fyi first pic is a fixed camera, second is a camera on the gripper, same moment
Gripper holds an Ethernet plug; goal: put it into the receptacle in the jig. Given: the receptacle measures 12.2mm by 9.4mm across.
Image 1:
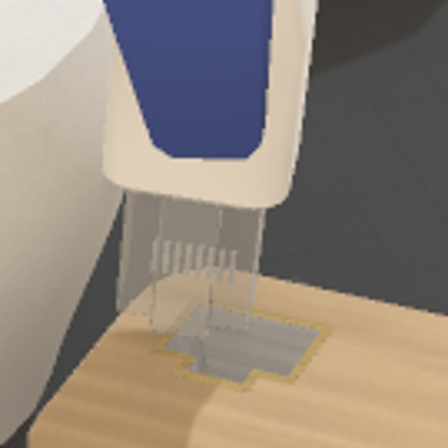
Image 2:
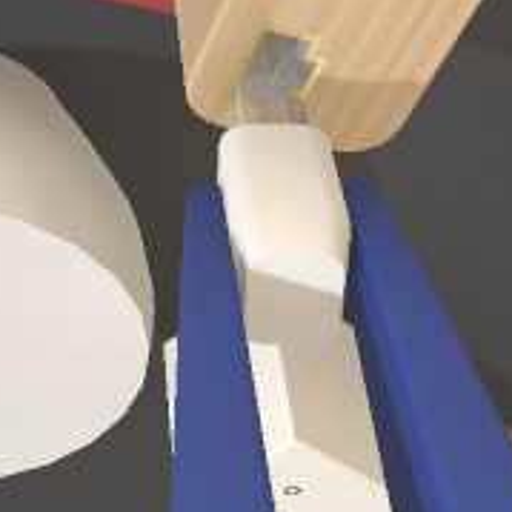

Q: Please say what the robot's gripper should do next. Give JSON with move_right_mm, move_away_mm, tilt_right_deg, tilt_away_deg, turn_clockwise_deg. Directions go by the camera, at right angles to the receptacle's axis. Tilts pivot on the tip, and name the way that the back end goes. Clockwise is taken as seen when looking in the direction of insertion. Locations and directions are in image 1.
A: {"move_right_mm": 4.6, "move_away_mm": -2.6, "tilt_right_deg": -11, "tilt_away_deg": 0, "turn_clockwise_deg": 18}
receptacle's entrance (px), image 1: (242, 339)
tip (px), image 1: (186, 302)
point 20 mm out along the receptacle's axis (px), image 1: (222, 155)
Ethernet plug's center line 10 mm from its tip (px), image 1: (195, 209)
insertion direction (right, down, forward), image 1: [0.04, 0.77, 0.64]
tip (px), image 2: (259, 110)
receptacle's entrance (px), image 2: (271, 68)
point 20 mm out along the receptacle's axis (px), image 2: (294, 176)
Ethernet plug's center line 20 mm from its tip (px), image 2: (275, 201)
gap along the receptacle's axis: 2.9 mm
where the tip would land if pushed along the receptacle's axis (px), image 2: (256, 96)
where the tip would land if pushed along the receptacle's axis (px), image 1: (189, 328)
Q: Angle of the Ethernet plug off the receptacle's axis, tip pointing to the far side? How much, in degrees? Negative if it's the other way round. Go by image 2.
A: 11
